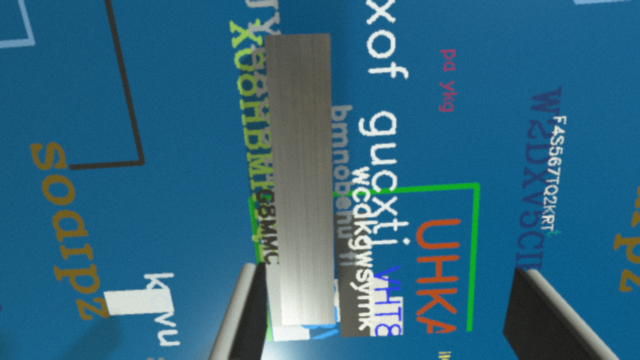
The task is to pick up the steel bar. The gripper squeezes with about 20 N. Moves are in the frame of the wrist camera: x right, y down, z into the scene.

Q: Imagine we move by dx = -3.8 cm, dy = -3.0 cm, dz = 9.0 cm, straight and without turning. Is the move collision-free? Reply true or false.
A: true
